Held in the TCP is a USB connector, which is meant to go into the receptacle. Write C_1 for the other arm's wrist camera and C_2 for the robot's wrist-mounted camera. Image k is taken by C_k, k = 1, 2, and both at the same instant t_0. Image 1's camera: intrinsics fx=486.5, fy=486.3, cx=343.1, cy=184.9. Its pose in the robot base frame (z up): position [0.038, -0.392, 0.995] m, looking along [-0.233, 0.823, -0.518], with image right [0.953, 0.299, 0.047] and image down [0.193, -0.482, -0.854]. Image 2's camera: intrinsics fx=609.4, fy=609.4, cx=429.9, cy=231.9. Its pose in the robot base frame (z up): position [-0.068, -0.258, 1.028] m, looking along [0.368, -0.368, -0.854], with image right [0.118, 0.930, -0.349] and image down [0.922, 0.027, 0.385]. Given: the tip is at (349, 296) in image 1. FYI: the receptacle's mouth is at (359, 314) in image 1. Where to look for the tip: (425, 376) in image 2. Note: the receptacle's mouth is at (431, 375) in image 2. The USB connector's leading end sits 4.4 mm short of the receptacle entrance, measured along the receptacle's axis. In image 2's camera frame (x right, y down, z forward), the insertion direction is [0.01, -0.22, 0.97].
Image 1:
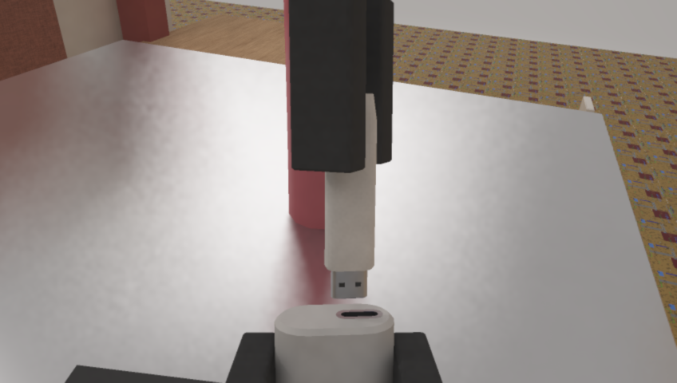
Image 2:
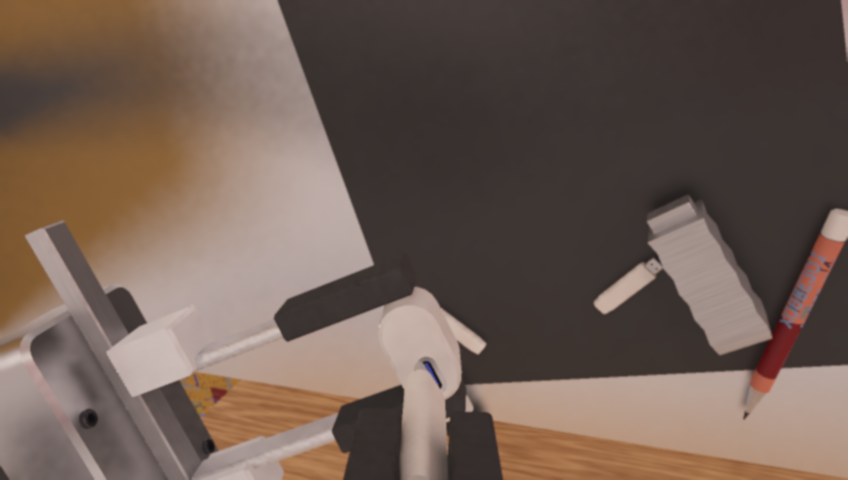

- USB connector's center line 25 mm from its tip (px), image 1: (350, 188)
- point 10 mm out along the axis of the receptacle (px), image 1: (359, 272)
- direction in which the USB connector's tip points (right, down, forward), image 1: [-0.01, 0.99, 0.14]
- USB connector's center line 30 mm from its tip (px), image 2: (424, 446)
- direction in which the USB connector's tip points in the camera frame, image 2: [0.00, -0.23, 0.97]
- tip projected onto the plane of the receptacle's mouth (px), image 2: (425, 368)
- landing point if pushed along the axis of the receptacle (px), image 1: (349, 315)
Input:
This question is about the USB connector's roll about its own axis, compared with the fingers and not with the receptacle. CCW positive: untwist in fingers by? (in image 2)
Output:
-32°
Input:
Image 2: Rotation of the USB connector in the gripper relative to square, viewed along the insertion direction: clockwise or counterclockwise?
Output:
Counterclockwise
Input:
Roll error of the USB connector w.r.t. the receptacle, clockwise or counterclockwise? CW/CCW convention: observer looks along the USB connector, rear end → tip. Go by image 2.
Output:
counterclockwise
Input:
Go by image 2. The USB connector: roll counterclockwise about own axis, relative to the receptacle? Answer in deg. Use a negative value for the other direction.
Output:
3
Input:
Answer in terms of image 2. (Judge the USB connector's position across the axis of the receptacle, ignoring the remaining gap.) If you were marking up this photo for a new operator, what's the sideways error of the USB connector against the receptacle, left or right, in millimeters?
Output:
Left, 1.5 mm
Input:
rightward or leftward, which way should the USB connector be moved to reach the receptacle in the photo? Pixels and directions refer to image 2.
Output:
rightward
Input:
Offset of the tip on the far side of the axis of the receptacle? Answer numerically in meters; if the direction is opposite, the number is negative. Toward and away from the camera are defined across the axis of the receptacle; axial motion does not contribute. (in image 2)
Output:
-0.0020
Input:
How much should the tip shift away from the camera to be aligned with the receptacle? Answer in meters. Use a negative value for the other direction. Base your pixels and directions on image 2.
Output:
0.0020
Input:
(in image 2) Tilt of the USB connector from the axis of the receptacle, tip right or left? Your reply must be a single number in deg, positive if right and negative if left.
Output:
-1
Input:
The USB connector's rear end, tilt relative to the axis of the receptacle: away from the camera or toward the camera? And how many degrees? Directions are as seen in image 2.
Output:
0°
